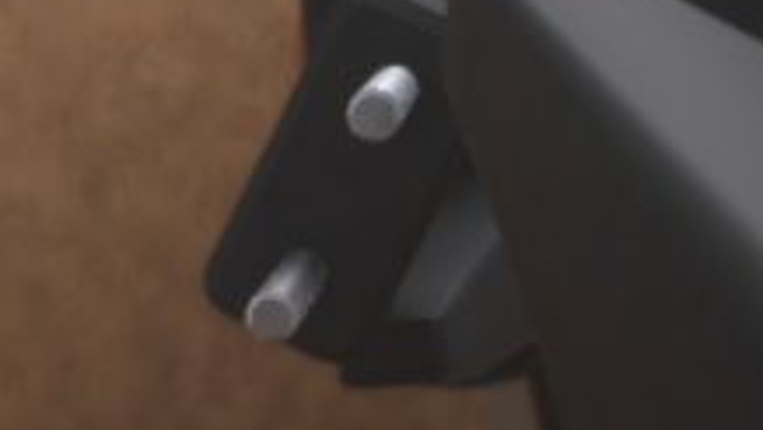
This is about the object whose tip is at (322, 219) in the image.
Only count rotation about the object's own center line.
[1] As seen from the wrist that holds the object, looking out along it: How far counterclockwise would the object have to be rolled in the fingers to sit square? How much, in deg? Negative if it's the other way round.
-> -32
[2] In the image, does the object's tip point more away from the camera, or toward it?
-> toward
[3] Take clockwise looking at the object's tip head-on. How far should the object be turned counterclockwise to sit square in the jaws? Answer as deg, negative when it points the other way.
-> 32
